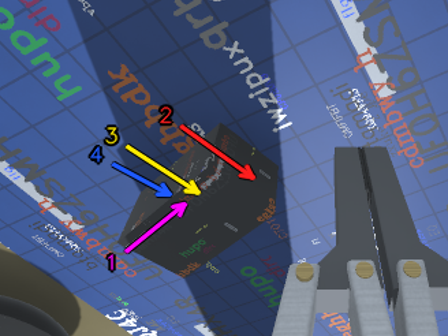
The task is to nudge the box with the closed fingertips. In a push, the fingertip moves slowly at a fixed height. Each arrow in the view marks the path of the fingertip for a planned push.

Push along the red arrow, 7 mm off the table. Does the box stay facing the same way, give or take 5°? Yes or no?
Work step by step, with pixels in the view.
The push goes from [181, 126] to [252, 177].
In the view, it goes mostly right.
The center of mass is at [201, 202]. Projected to the push's height, it's at [206, 187].
The push's line passes above the center of mass.
Pushing right, above the center of mass, turns it clockwise.
Answer: No
